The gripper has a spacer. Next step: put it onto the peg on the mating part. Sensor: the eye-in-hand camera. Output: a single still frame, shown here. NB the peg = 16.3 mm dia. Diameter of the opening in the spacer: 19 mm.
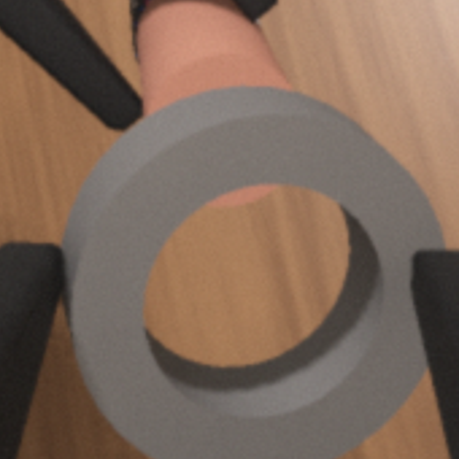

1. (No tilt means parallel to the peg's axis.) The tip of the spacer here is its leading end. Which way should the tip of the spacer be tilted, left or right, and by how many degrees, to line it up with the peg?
Right, 7 degrees
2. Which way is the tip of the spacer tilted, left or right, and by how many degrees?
Left, 7 degrees
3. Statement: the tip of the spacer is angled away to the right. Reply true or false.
false
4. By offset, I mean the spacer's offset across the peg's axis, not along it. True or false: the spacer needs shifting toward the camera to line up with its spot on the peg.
True
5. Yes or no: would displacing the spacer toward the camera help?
Yes
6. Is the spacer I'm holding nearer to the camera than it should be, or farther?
It's farther than it should be.
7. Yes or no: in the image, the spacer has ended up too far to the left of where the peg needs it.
Yes
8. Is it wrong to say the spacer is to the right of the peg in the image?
Yes
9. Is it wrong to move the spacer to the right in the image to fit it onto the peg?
No
